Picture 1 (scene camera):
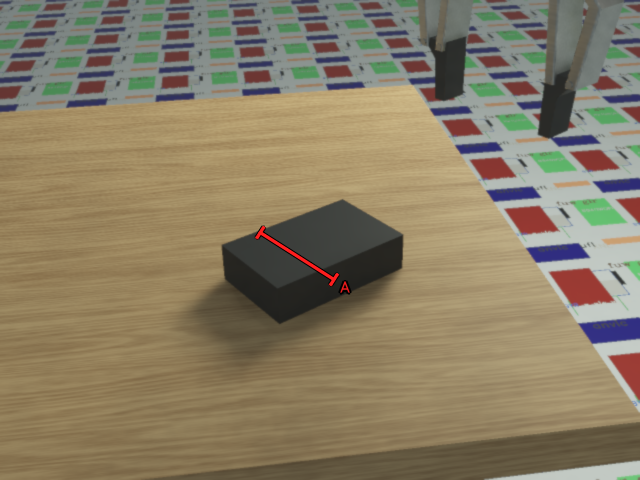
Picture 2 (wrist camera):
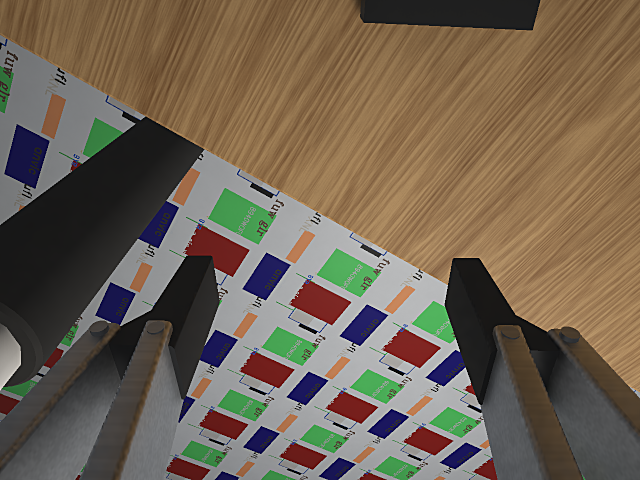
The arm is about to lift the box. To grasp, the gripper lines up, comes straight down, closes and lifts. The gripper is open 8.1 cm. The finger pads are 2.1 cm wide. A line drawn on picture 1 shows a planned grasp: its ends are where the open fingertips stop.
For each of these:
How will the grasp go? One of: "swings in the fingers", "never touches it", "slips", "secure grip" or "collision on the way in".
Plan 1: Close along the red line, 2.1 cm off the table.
secure grip
